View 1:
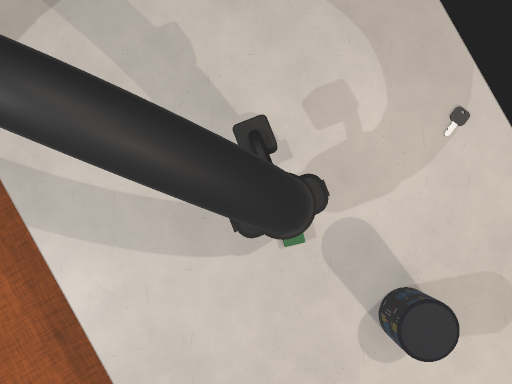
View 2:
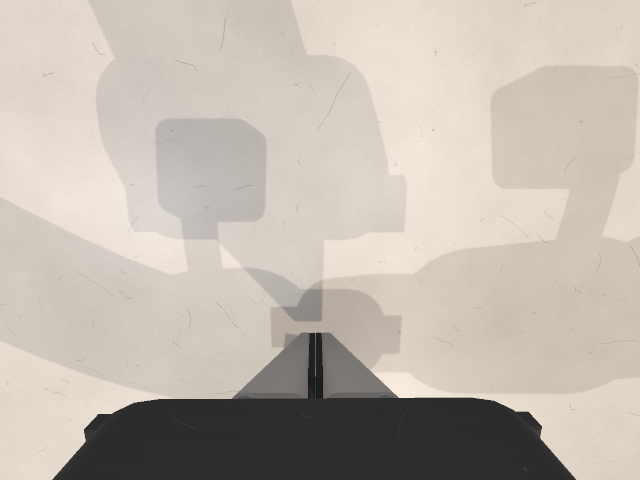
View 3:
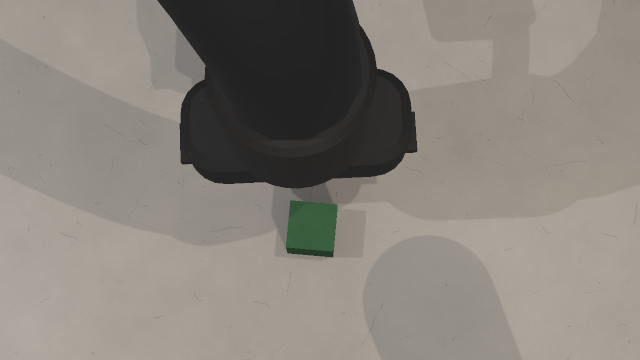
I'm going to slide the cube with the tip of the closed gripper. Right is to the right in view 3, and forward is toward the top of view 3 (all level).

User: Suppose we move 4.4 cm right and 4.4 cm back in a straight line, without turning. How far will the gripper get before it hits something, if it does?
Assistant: About 2.4 cm
